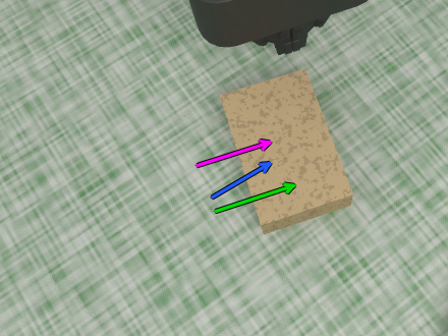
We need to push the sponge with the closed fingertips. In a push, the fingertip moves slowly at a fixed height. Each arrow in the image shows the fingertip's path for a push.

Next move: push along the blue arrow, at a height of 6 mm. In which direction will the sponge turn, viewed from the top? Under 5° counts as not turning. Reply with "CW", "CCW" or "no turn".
no turn
